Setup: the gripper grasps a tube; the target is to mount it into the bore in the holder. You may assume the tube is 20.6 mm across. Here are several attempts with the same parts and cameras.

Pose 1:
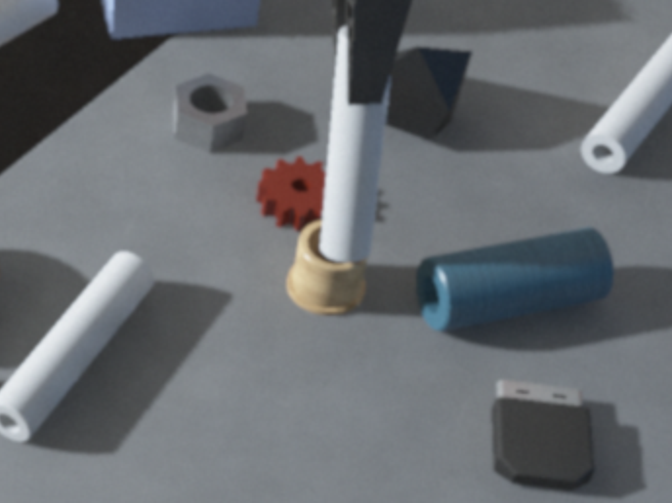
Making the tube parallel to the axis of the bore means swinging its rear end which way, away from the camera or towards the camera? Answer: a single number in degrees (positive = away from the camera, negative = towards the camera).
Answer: -12
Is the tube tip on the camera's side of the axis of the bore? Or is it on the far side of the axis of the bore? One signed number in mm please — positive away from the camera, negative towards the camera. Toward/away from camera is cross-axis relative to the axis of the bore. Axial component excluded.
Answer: -6.7
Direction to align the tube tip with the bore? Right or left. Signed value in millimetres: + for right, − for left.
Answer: -4.8
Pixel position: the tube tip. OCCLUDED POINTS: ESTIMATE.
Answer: [345, 248]
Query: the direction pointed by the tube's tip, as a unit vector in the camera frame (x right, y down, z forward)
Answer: [0.02, 0.79, 0.61]
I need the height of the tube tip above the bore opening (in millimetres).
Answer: 5.5

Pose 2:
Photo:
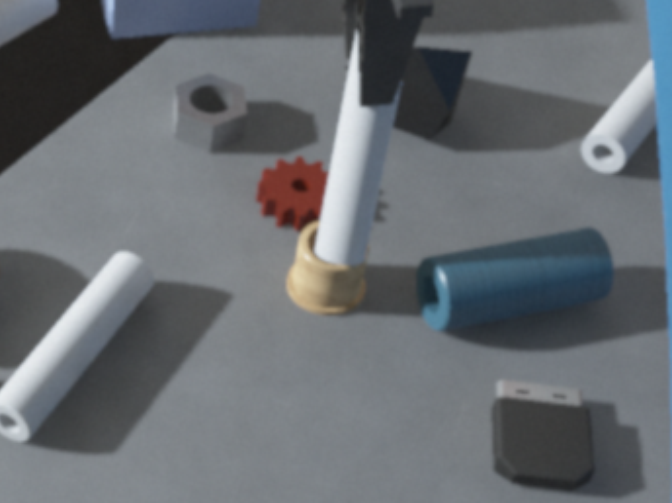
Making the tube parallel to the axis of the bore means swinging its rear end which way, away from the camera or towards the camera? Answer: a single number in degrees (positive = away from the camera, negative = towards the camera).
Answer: -22
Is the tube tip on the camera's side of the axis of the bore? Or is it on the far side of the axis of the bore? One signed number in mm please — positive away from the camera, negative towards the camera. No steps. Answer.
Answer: -9.7
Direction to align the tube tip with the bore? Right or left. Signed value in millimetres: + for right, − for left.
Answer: -3.0
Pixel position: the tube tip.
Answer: [340, 254]
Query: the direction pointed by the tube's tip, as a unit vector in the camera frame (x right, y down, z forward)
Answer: [-0.10, 0.87, 0.49]
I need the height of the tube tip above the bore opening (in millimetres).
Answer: 4.5

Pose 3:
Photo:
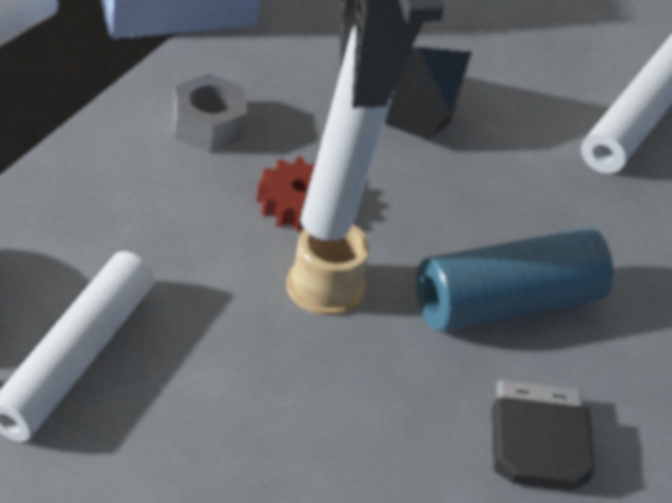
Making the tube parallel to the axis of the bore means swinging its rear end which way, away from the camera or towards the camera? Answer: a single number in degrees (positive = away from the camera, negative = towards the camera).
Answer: -1
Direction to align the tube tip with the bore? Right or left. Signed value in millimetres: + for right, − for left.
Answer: 5.0
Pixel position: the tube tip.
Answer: [326, 222]
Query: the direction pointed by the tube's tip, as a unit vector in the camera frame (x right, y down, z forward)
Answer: [-0.08, 0.64, 0.77]
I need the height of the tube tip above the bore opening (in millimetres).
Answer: 11.8

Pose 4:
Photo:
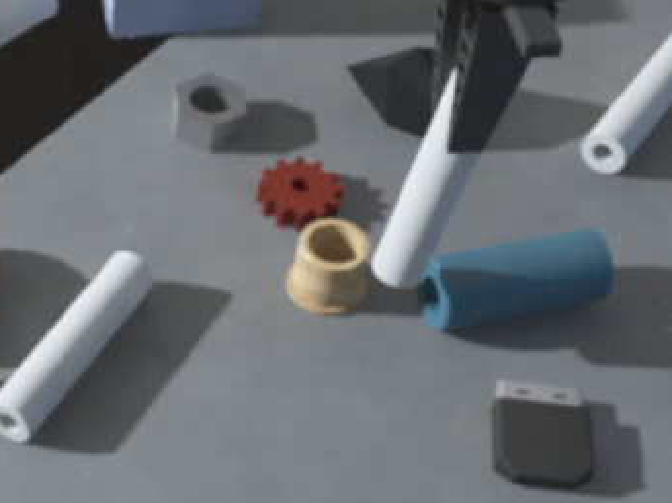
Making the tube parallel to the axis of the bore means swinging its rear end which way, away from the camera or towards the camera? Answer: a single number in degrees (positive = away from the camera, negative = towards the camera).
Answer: -4
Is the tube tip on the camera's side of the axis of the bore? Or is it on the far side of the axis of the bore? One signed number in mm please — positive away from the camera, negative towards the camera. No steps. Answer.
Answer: -20.0
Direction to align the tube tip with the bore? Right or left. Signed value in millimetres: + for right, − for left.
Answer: -27.0
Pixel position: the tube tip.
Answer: [397, 269]
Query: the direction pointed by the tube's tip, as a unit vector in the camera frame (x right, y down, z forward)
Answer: [-0.16, 0.65, 0.74]
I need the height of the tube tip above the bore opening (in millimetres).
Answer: 13.4

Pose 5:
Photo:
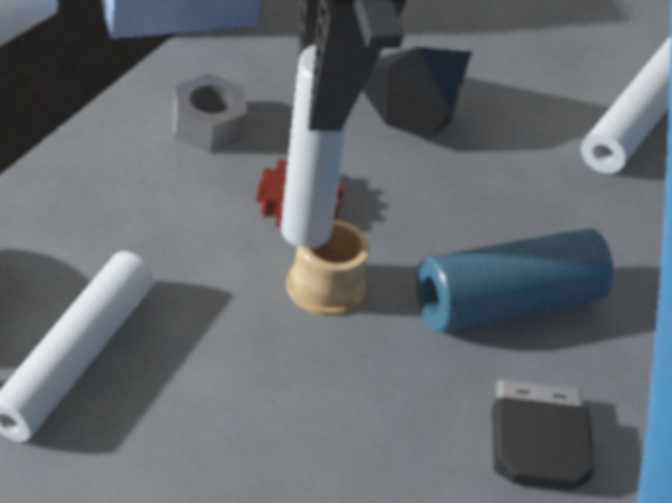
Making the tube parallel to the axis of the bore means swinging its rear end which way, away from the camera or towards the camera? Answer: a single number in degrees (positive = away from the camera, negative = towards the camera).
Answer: 5
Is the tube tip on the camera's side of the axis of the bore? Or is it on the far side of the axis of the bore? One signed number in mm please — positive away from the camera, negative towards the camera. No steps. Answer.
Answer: 4.6
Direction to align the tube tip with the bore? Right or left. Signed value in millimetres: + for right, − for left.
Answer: 12.7
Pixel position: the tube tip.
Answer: [306, 228]
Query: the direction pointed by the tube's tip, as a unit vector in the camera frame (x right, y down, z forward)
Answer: [0.04, 0.57, 0.82]
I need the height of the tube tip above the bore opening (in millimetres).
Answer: 1.2

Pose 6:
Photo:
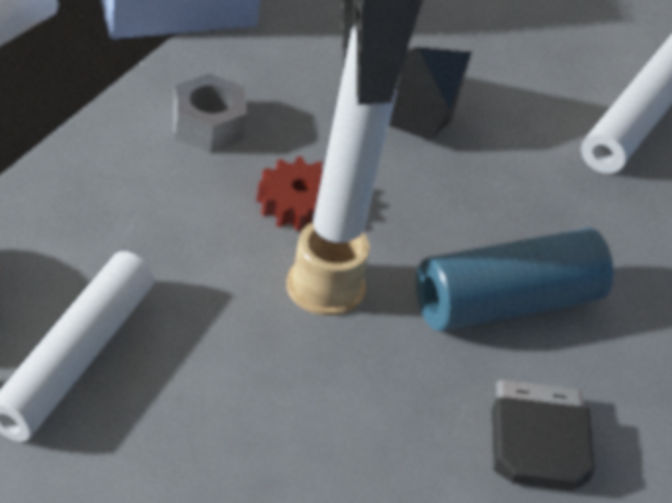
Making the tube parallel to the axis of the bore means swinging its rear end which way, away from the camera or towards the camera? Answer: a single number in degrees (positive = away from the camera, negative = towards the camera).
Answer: -3
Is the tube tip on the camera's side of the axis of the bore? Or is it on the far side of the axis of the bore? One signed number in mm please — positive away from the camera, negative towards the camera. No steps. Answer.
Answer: 0.1
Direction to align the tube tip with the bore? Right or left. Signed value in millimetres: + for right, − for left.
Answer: -0.2
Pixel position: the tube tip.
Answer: [339, 225]
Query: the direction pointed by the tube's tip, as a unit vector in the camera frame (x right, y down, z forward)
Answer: [-0.03, 0.67, 0.75]
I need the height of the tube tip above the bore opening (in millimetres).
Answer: 11.3

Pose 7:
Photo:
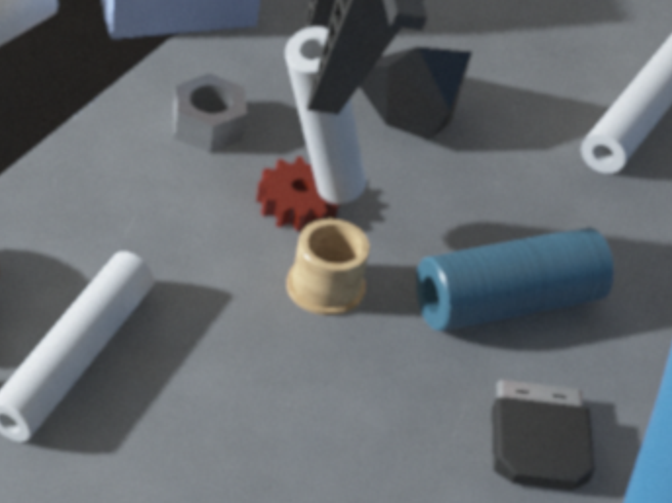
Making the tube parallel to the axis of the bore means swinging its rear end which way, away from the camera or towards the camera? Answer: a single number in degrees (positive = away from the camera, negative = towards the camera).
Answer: 17
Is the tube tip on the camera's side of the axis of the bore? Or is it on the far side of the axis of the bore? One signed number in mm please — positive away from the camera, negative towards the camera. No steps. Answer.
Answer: 33.0
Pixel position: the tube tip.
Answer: [341, 182]
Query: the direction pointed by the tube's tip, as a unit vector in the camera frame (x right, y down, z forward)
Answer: [0.26, 0.42, 0.87]
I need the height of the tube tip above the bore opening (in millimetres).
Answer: 4.1

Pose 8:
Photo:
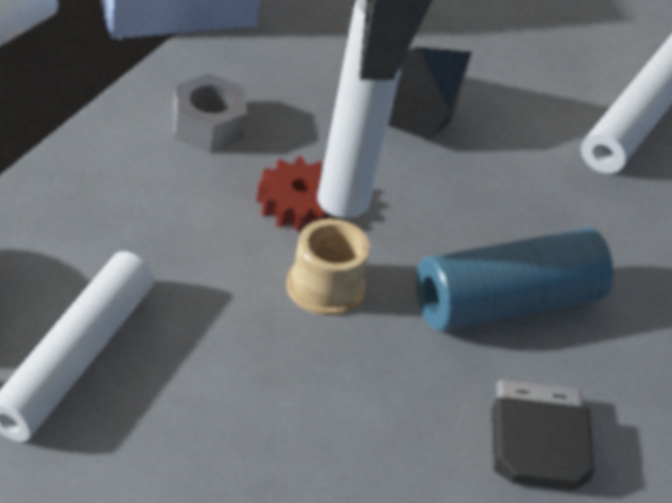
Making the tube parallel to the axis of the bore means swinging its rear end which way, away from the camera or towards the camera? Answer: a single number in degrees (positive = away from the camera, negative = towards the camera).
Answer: 0
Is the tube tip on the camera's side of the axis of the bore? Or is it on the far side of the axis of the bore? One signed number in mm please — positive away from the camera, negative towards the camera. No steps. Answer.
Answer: 0.0
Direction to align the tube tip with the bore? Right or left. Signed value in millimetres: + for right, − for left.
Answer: 0.0
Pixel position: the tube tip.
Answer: [344, 199]
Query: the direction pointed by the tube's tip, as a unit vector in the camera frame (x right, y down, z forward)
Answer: [-0.02, 0.63, 0.77]
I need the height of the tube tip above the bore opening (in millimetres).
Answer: 26.1
